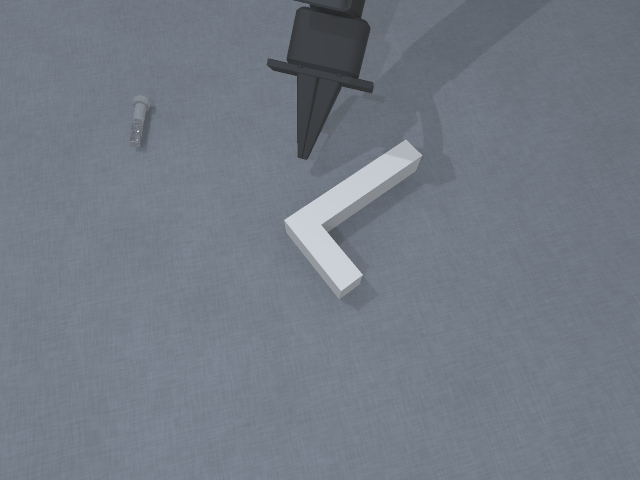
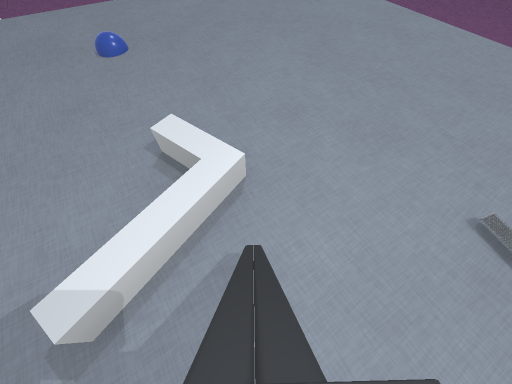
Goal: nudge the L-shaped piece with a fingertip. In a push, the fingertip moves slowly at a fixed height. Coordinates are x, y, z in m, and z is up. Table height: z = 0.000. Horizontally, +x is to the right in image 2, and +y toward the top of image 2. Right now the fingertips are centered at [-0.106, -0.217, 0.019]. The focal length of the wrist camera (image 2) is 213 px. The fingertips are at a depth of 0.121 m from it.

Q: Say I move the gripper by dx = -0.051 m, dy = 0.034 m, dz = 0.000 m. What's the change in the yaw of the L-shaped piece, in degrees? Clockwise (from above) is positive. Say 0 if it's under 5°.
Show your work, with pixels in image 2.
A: The push goes from [253, 247] to [176, 196].
In image 2, it goes mostly left.
The center of mass is at [175, 198]. Projected to the push's height, it's at [172, 193].
The push's line passes through the center of mass.
Pushing left, through the center of mass, slides it with almost no turn.
Answer: 0

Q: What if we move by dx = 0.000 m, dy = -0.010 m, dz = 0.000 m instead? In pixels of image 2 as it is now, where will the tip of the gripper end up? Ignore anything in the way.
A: [253, 264]
